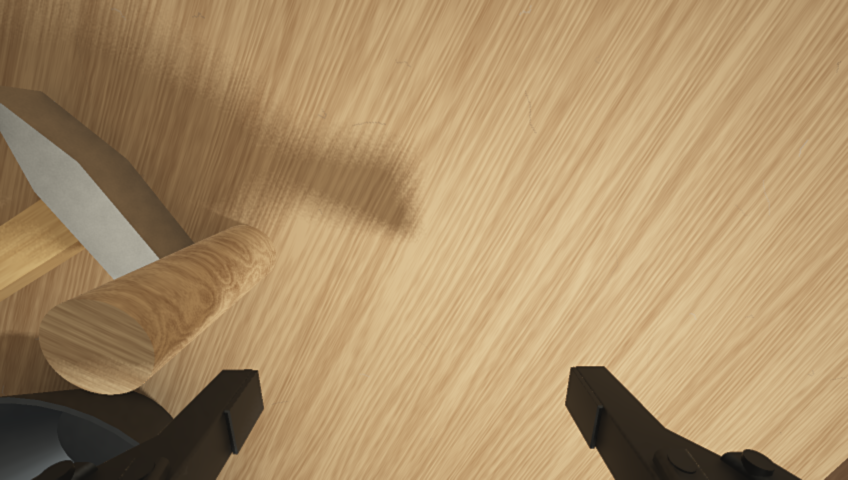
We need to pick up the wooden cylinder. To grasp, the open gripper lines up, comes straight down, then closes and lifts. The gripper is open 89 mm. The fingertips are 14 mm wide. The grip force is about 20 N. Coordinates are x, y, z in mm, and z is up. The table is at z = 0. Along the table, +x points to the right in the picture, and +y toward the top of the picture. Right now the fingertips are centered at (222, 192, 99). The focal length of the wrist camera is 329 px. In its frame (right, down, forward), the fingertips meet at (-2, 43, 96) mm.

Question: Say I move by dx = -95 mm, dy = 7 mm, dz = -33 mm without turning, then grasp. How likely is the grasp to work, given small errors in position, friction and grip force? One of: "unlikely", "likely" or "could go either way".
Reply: likely

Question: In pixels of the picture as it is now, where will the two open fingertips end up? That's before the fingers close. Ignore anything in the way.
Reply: (39, 313) and (281, 312)

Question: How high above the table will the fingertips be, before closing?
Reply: 66 mm

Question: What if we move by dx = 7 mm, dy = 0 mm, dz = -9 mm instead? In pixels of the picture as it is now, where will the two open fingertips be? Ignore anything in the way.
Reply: (295, 368) and (574, 365)
